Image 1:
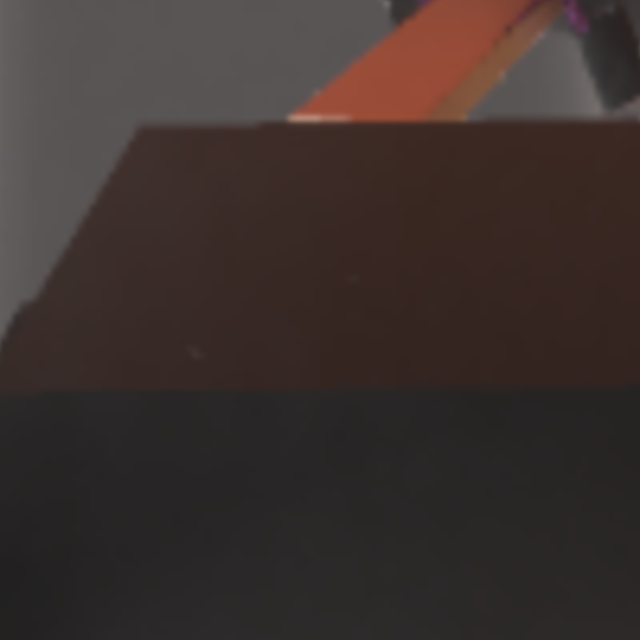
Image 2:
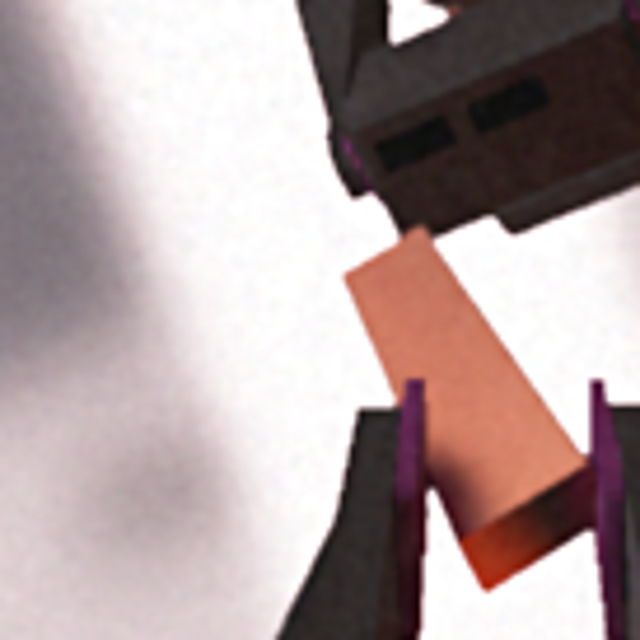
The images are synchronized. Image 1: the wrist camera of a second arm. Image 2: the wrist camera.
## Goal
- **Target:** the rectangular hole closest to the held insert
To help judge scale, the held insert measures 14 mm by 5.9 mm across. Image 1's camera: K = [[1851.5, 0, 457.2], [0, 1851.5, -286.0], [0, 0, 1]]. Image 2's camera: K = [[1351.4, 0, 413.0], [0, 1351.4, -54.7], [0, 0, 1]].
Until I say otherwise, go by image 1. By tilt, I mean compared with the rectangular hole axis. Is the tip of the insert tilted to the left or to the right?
The tip is tilted to the left.

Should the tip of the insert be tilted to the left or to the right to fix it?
The tip should be tilted to the right.

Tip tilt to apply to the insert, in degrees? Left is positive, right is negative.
-15°

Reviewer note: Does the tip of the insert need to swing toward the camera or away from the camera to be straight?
The tip needs to swing 4° toward the camera.

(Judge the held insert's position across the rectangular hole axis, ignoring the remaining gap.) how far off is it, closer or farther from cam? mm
farther, 1.6 mm

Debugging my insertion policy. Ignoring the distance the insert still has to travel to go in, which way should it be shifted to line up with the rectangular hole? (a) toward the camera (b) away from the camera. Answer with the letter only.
a

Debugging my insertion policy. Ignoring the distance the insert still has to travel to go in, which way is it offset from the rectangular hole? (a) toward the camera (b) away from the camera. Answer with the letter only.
b
